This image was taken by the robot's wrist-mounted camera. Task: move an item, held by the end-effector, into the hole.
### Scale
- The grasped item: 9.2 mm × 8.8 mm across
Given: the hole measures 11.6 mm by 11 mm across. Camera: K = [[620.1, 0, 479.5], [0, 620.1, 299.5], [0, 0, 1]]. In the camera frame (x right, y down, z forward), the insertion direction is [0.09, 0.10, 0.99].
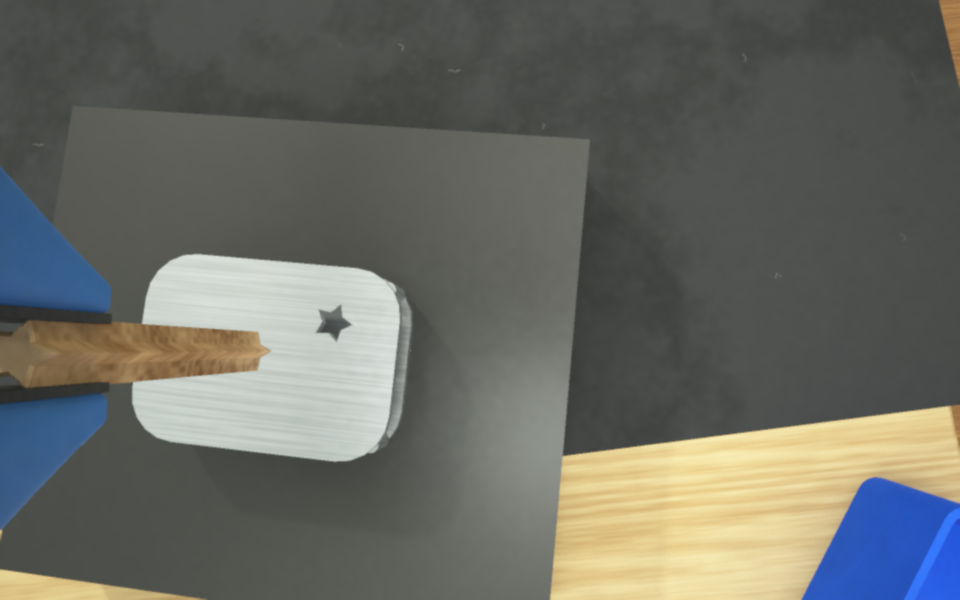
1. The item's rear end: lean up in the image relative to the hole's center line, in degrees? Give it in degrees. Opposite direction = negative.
-1
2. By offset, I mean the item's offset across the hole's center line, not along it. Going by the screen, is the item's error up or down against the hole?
The error is down on the screen.
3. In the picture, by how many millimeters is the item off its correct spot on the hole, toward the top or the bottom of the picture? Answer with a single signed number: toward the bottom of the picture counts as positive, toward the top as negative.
+10.0 mm
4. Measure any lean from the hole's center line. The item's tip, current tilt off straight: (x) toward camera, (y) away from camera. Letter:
y
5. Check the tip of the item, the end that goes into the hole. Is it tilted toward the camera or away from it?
Away from it
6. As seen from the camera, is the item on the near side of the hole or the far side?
far
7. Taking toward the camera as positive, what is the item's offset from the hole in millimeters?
-4.8 mm
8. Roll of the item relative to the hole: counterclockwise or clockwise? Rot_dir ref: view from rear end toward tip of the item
counterclockwise
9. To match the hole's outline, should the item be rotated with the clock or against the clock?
with
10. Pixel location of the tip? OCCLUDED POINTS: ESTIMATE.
(252, 351)
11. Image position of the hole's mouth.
(332, 322)
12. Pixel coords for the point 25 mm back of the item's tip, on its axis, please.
(201, 351)
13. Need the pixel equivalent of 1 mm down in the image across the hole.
3.3
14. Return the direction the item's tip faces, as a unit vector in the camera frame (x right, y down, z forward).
[0.04, 0.08, 1.00]
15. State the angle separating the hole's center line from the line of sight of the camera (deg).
19
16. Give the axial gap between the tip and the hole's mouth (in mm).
40.5
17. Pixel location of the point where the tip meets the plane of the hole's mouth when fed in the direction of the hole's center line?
(312, 353)
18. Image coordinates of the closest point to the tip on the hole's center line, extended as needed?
(277, 311)
